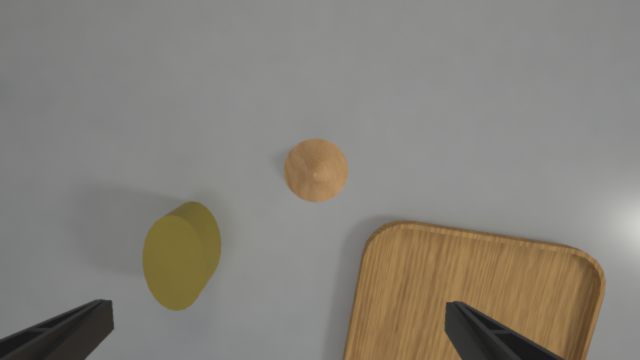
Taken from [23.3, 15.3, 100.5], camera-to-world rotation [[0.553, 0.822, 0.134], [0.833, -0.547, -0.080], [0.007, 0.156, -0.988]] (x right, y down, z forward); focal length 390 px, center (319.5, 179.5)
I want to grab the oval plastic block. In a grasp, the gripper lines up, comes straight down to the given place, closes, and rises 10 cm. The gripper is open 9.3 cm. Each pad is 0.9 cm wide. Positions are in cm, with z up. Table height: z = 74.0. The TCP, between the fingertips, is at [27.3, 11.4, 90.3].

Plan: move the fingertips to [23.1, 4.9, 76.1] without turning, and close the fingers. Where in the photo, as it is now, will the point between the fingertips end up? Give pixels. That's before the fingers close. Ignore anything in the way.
[178, 206]

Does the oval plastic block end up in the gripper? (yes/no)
no
